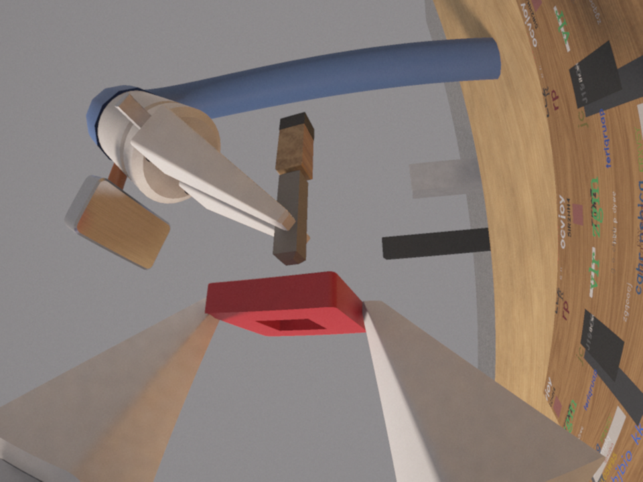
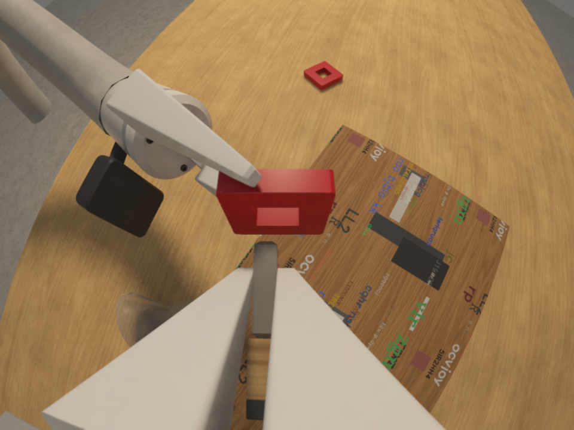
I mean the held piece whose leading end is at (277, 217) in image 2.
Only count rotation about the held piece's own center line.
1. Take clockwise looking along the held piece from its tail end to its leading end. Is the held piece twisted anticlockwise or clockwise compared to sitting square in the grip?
Anticlockwise
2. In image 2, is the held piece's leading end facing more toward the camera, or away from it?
Toward
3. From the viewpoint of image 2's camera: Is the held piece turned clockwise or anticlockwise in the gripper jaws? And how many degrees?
20 degrees clockwise
